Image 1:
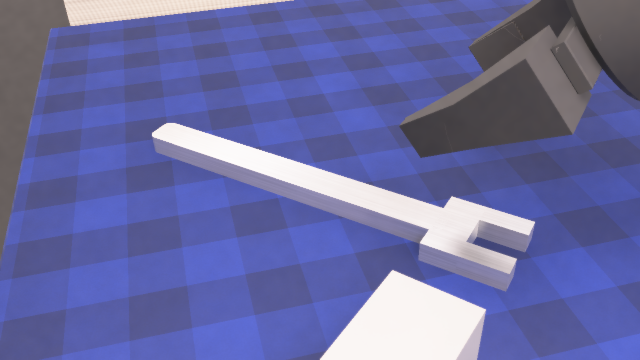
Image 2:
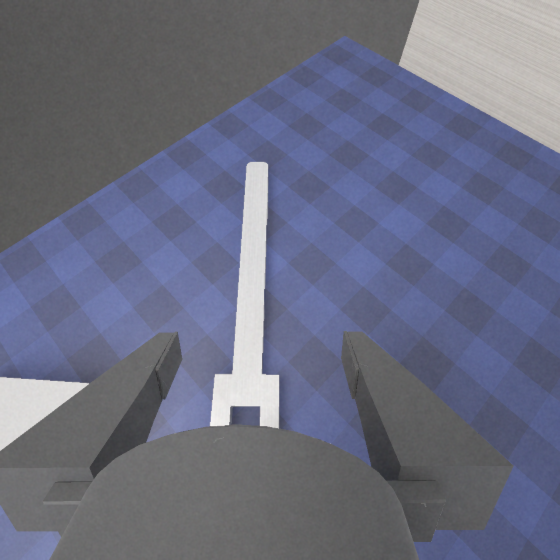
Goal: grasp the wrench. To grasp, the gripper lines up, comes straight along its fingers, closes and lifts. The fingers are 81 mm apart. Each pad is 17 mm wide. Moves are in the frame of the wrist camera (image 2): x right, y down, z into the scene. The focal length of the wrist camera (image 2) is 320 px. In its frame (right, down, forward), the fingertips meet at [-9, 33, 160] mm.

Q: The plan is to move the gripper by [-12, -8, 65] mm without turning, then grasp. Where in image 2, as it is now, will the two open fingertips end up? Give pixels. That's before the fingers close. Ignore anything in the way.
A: [192, 315] and [307, 314]

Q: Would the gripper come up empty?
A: Yes

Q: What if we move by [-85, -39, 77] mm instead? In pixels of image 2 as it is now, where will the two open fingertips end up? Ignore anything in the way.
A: [97, 271] and [206, 270]

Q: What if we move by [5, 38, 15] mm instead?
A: [197, 410] and [345, 409]

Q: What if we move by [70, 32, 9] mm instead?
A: [318, 403] and [471, 402]

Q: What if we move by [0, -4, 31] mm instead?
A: [196, 327] and [331, 326]
